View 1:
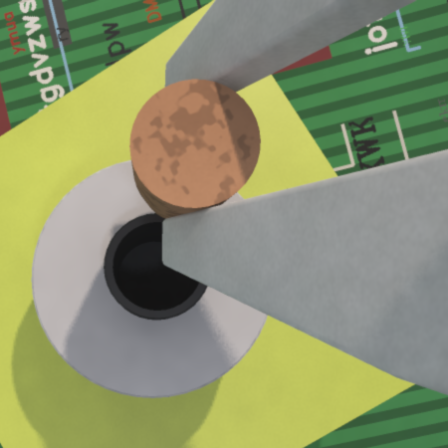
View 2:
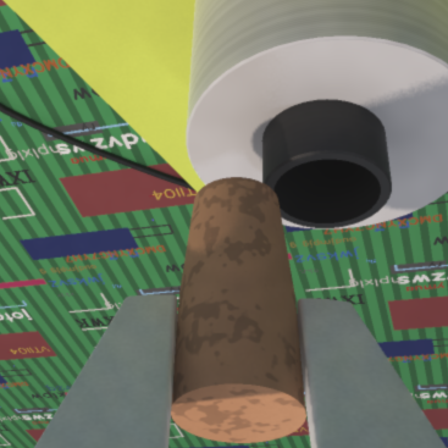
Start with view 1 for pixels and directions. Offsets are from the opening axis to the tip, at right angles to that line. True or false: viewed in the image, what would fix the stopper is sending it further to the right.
False
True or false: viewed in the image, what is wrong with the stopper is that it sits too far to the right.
True
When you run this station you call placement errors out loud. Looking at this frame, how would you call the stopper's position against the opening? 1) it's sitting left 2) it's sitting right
2
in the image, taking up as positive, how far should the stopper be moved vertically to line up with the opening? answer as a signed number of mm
-16.7 mm
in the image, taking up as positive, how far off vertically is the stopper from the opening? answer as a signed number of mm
+16.7 mm
